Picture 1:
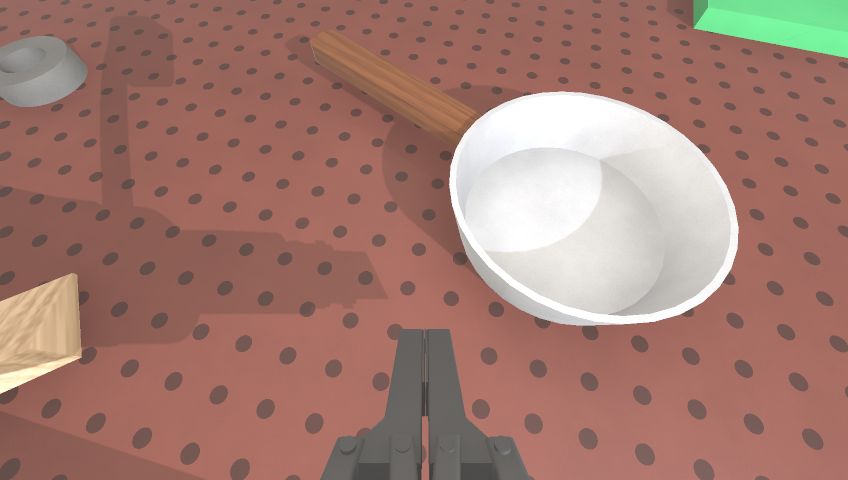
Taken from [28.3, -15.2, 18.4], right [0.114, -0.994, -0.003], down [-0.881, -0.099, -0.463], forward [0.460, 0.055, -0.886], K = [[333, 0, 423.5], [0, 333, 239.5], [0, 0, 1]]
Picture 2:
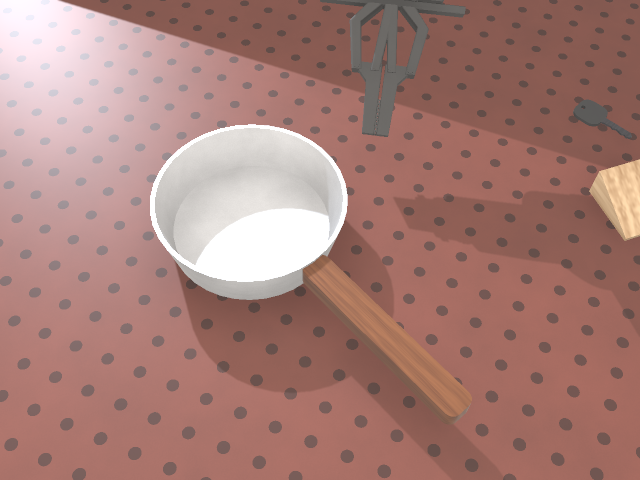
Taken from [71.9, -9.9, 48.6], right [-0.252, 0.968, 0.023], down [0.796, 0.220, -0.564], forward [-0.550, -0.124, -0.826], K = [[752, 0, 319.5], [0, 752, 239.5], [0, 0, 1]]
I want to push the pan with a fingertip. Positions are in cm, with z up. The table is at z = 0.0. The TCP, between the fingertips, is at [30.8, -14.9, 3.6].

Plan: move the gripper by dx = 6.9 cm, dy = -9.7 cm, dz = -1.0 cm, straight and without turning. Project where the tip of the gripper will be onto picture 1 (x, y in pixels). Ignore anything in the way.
[618, 237]

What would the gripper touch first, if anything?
The pan
